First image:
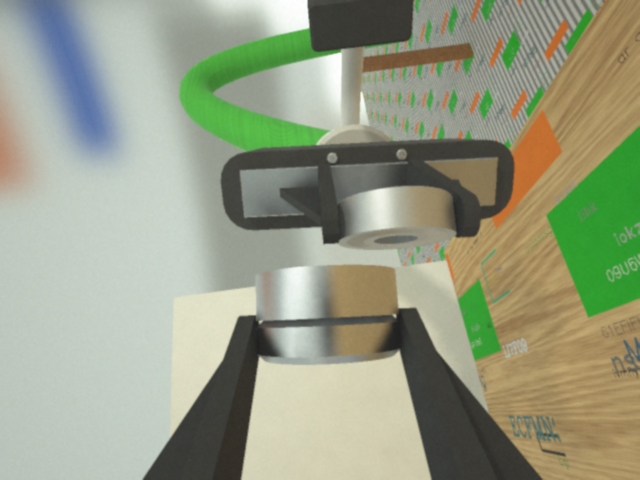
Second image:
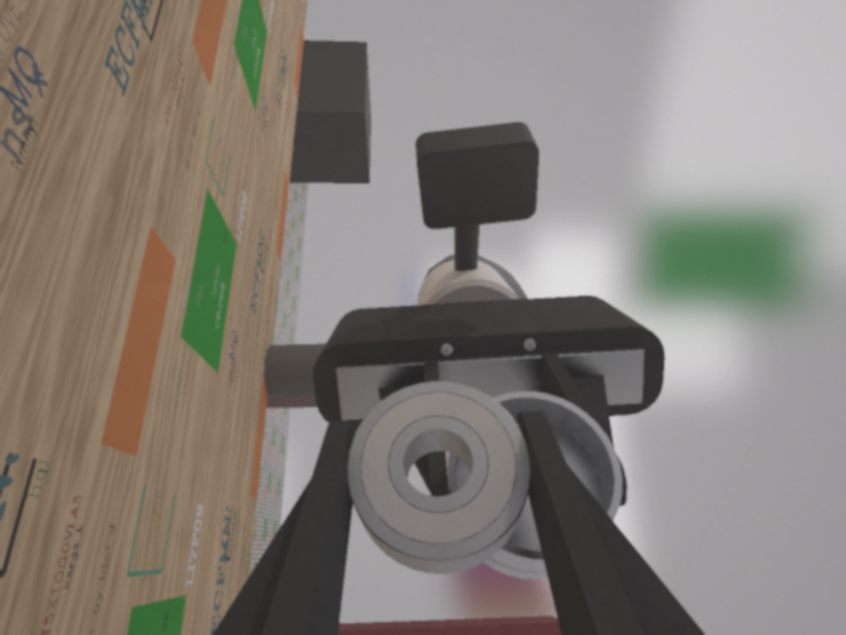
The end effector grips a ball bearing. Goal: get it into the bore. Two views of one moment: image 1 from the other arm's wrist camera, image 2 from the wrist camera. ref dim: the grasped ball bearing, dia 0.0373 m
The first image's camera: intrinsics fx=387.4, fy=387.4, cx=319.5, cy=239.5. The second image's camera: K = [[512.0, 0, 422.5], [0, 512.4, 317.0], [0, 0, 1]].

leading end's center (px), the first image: (395, 239)
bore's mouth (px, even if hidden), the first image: (325, 274)
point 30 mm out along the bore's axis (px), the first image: (320, 180)
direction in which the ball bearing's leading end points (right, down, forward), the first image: [0.05, 0.98, -0.19]
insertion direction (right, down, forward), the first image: [0.05, 0.98, -0.19]
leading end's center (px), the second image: (439, 481)
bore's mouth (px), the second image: (533, 467)
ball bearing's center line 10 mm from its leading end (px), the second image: (438, 464)
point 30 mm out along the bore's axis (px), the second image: (552, 411)
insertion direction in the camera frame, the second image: [0.05, 0.60, 0.80]
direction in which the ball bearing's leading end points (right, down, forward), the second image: [0.05, 0.60, 0.80]
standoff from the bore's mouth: 11 mm
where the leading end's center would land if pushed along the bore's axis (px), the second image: (440, 496)
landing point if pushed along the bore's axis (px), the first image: (398, 272)
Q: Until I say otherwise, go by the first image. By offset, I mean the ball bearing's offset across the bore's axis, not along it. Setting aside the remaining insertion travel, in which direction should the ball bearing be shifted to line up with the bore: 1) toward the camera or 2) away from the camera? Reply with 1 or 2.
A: 1
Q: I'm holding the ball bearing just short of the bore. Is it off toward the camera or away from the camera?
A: It's off away from the camera.
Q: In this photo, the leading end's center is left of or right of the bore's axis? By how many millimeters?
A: right, 23 mm
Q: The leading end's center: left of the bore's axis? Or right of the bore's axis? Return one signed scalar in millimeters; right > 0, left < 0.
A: 23
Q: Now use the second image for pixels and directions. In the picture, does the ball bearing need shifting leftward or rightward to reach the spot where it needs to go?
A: It needs shifting rightward.
